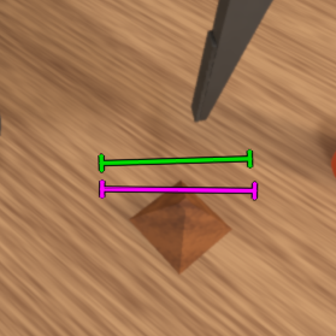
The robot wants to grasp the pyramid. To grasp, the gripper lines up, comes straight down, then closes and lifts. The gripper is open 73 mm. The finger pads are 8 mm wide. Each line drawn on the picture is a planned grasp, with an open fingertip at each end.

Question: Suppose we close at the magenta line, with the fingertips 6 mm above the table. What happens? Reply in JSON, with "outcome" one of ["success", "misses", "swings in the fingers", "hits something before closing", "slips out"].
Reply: {"outcome": "slips out"}
